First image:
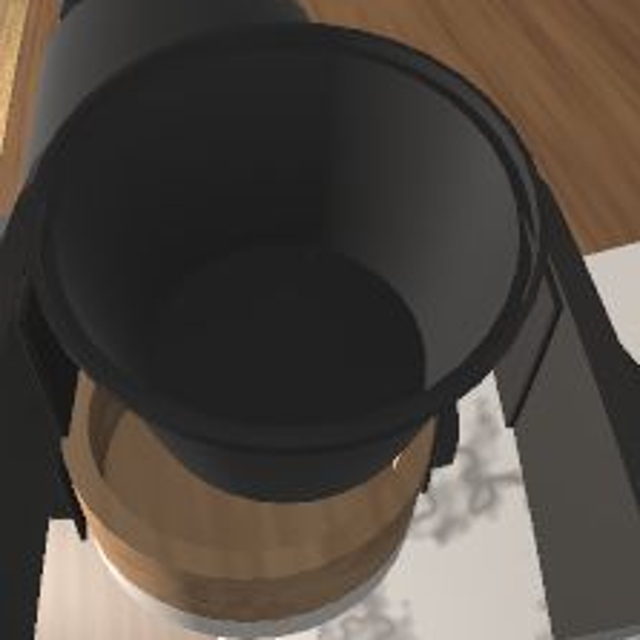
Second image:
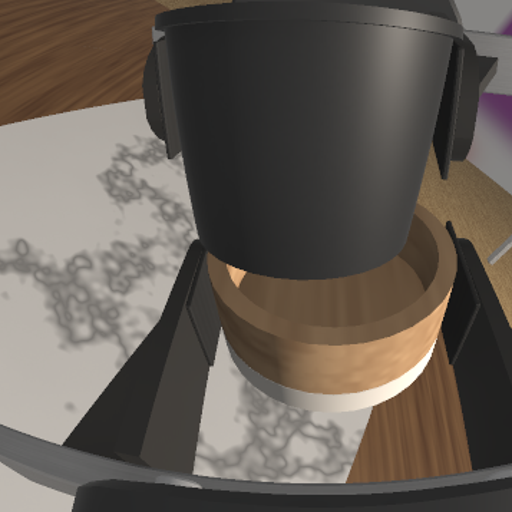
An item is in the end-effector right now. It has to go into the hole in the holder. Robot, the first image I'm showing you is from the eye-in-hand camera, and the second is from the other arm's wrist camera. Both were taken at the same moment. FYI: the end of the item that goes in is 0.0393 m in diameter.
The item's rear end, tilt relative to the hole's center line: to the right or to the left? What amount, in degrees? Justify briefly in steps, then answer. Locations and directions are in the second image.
Leading end at (302, 224)
30 mm back along its center line: (307, 61)
If it were straight, that would be at (298, 67)
The difference has a component of 8.1 px to the right
At about 6.15 px/mm, that's 8.1 / 6.15 = 1.3 mm
Its rear end leans asin(1.3 / 30) = 2° that way, so its leading end points to the left
Final answer: 2° right
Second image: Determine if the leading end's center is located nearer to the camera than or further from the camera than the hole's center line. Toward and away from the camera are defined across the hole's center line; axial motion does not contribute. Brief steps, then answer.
The second image: leading end at (302, 224), hole at (332, 244)
The first image: leading end at (285, 363), hole at (245, 410)
Let g be the gap along the axis, d the offset away from the second image's camera, and s the offset to the right in the second image
s ≈ -5.8 mm
In the second image it looks 3.6 mm out along the axis: 0.77 g + 0.63 d + 0.03 s = 3.6
In the first image it looks 6.1 mm out along the axis: 0.57 g - 0.82 d - 0.1 s = 6.1
Solving: g = 6.6 mm, d = -2.1 mm
Final answer: nearer
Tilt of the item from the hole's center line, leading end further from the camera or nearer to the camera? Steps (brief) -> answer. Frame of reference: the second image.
If it were straight, the item would be seen about 53° from end-on
It's seen about 65° from end-on
Its rear end leans 65 - 53 = 12° further from the camera, so its leading end points nearer to the camera
Final answer: nearer
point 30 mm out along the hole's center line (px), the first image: (238, 257)
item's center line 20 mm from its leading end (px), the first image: (286, 287)
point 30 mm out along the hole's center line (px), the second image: (334, 102)
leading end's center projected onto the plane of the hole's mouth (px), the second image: (303, 251)
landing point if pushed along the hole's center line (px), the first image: (285, 392)
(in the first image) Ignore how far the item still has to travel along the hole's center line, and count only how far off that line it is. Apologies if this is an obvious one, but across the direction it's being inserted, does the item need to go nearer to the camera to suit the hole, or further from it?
nearer
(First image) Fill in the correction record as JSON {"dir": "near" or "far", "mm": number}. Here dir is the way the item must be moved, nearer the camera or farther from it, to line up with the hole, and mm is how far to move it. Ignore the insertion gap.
{"dir": "near", "mm": 3.1}
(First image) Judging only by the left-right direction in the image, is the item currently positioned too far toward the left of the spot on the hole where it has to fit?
No
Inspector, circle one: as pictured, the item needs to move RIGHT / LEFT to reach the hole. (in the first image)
Left
